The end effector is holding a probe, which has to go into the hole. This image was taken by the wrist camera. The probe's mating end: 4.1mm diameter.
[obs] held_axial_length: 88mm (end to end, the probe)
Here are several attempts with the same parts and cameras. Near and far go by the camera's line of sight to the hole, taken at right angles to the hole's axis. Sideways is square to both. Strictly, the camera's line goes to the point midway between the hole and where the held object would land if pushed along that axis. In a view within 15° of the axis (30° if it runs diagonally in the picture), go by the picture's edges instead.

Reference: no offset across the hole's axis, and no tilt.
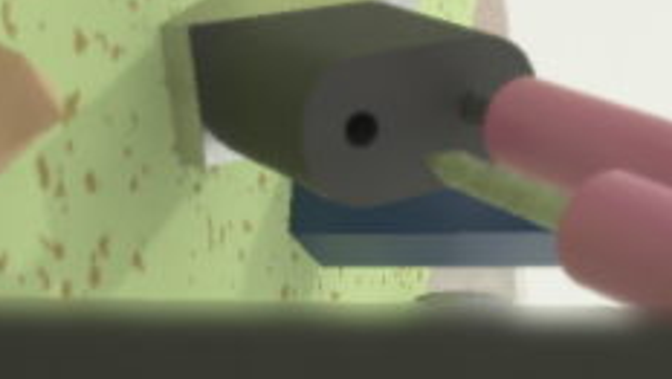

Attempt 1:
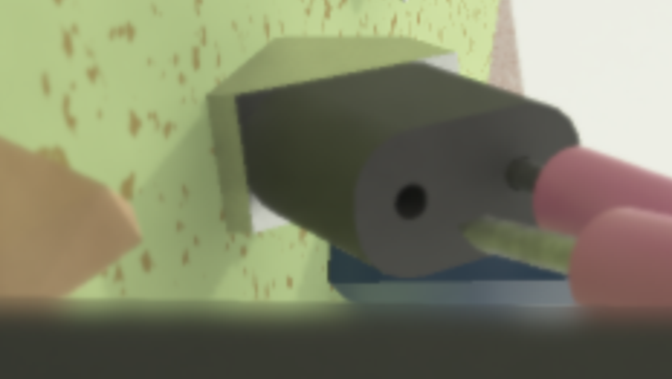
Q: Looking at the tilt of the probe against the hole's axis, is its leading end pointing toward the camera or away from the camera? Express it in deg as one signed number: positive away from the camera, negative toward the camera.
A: 8

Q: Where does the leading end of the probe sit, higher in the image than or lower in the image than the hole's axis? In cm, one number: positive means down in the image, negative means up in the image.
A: 0.03

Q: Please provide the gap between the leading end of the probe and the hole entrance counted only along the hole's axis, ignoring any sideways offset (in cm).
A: 0.94 cm

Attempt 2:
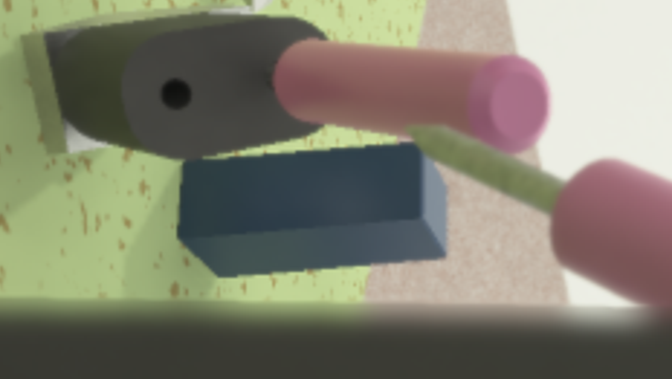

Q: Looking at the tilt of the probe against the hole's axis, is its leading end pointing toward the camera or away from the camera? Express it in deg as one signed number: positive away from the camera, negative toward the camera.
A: -6

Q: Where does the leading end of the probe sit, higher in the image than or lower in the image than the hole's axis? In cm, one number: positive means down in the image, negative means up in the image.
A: -0.02

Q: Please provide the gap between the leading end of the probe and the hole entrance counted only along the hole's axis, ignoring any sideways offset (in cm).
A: 6.85 cm

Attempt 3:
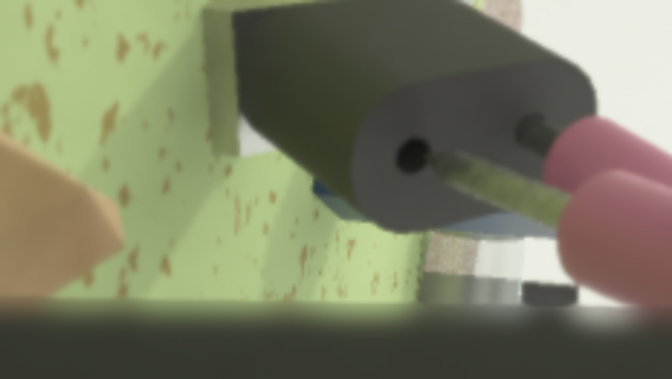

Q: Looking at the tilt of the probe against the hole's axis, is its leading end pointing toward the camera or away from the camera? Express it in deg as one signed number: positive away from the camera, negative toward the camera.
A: 5

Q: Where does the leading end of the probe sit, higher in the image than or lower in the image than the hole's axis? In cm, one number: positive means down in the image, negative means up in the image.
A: -0.08

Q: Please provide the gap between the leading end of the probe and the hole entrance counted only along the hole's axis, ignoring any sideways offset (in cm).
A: 0.05 cm
